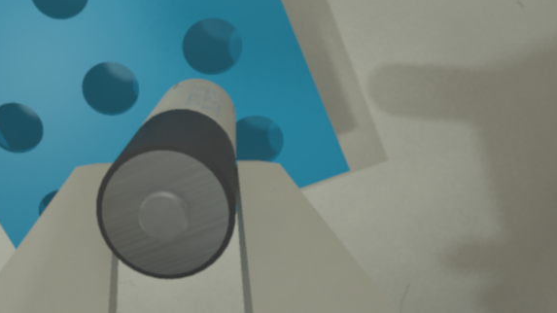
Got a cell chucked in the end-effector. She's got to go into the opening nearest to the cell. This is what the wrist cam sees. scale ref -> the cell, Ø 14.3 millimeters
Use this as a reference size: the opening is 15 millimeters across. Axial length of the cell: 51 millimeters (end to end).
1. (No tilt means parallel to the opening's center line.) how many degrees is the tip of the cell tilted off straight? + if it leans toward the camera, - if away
-13.6°
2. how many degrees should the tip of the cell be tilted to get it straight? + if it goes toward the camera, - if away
+13.6°
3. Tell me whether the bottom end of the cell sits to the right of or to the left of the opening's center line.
left
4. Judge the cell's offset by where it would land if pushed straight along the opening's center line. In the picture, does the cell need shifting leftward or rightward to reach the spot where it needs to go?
It needs shifting rightward.
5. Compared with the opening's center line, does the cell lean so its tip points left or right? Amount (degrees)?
right, 3.1 degrees
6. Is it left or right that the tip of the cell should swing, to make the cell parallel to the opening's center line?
left
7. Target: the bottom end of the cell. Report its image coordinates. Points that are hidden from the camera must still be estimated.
(196, 116)
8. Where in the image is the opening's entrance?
(212, 47)
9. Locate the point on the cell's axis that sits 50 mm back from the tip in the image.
(164, 213)
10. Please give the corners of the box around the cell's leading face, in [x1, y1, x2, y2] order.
[158, 78, 235, 154]
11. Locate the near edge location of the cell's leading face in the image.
(195, 78)
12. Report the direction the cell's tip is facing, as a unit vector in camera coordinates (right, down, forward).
[0.13, -0.10, 0.99]
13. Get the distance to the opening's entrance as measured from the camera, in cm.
14.8 cm
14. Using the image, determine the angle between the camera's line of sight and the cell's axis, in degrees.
11.8 degrees
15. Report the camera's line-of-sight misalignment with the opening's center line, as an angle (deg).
18.0 degrees
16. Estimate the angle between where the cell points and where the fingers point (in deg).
46.5 degrees
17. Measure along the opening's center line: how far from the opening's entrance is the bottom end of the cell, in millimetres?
41.5 mm
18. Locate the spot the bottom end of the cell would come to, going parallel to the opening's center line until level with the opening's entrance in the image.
(196, 47)
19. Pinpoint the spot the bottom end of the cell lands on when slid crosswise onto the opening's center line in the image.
(217, 116)
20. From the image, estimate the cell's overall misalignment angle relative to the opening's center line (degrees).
14.0 degrees
